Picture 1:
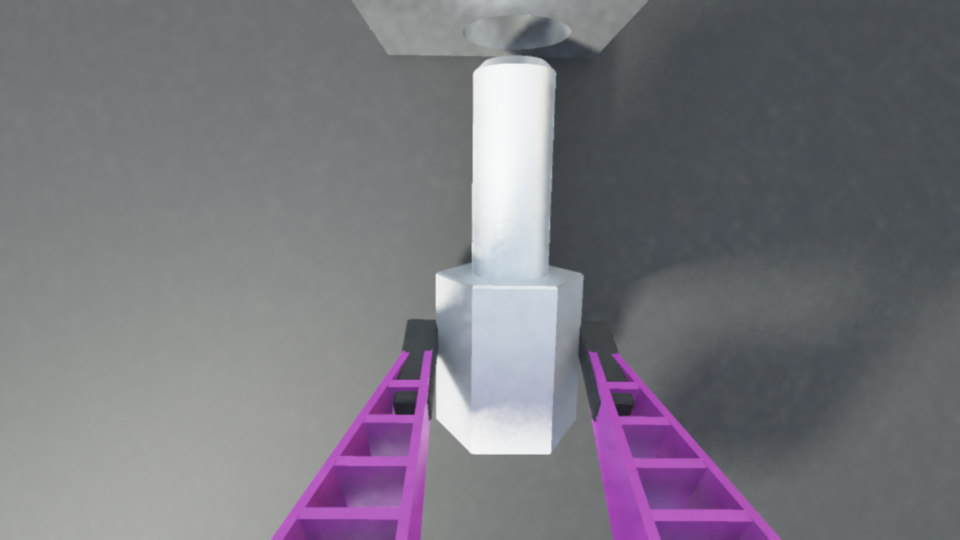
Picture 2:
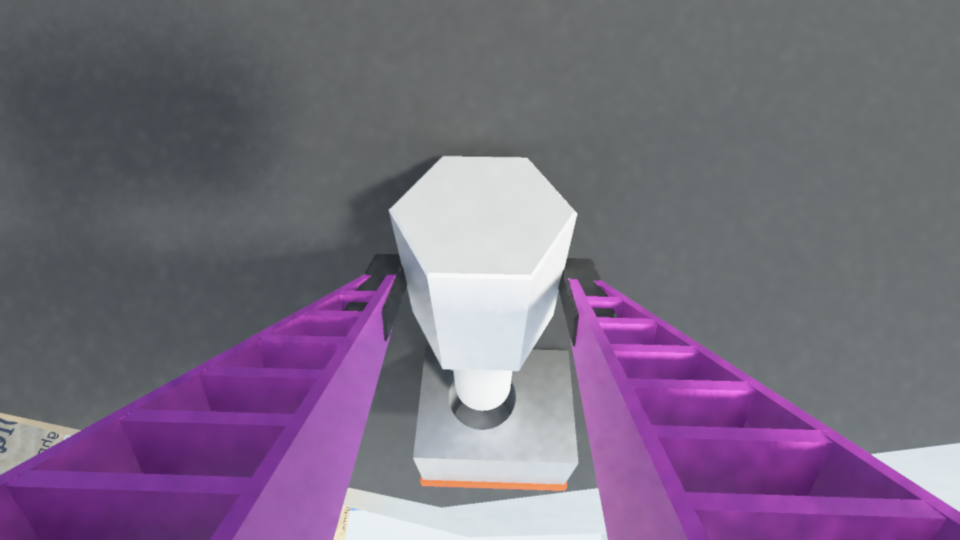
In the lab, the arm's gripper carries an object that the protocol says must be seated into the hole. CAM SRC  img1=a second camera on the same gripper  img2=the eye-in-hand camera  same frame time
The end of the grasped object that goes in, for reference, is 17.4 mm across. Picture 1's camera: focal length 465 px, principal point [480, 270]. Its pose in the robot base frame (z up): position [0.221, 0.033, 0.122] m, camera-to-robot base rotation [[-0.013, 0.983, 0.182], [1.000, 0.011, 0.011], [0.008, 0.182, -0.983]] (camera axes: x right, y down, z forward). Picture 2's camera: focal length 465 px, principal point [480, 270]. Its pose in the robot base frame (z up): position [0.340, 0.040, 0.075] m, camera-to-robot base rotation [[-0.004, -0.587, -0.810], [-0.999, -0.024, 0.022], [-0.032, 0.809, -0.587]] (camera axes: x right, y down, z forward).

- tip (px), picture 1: [514, 64]
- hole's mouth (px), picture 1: [516, 34]
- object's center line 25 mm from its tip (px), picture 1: [511, 183]
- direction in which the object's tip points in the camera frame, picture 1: [0.01, -0.98, -0.18]
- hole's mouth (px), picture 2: [482, 396]
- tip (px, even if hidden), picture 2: [482, 385]
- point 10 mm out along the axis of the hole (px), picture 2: [482, 384]
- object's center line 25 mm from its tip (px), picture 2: [482, 351]
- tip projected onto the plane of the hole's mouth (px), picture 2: [482, 392]
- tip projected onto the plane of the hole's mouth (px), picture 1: [515, 36]
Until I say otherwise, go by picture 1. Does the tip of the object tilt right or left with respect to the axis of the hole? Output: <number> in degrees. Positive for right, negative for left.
0
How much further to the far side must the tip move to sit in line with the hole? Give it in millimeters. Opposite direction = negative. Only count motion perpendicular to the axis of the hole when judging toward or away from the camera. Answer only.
-1.3
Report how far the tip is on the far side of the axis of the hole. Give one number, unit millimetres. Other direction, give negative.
1.3
